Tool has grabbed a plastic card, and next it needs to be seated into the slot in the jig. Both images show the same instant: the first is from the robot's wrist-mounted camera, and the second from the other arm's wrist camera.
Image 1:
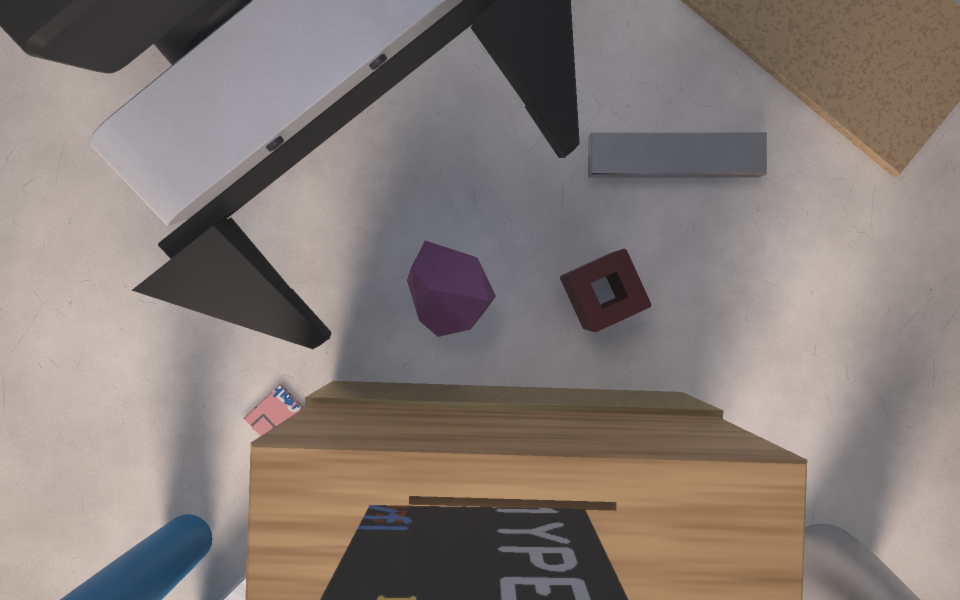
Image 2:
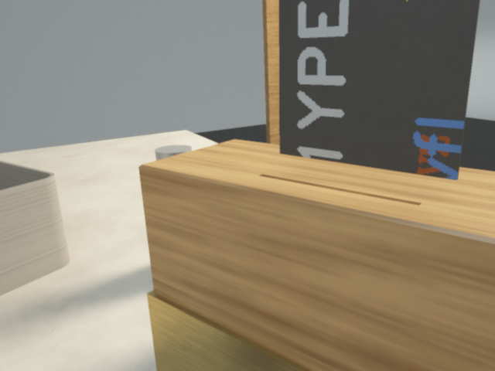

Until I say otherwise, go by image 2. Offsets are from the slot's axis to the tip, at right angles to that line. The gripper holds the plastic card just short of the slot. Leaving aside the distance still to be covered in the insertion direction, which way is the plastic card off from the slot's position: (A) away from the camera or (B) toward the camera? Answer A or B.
B
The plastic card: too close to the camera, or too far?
Too close
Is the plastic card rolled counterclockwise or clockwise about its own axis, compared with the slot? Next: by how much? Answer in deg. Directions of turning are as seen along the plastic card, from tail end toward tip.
Counterclockwise, 1°
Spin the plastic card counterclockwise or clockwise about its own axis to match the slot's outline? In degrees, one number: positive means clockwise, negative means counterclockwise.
1
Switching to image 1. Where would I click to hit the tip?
(477, 508)
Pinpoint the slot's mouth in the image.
(512, 503)
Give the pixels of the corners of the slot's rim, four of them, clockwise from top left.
(409, 495), (616, 502), (616, 510), (408, 504)
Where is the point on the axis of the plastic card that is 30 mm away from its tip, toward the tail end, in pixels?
(476, 564)
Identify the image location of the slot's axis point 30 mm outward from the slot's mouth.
(522, 552)
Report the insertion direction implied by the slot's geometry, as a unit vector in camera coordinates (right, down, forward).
[-0.01, 0.00, 1.00]
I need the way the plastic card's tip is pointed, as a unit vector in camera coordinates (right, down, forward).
[0.00, -0.01, 1.00]
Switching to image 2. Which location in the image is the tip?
(357, 165)
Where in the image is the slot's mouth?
(330, 187)
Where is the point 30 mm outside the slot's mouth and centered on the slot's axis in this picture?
(331, 89)
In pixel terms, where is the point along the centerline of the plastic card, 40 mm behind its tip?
(364, 17)
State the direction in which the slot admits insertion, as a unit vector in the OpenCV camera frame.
[0.04, 0.95, 0.30]
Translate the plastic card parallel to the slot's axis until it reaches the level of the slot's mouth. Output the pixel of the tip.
(356, 194)
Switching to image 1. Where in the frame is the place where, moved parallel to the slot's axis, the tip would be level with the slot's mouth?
(477, 496)
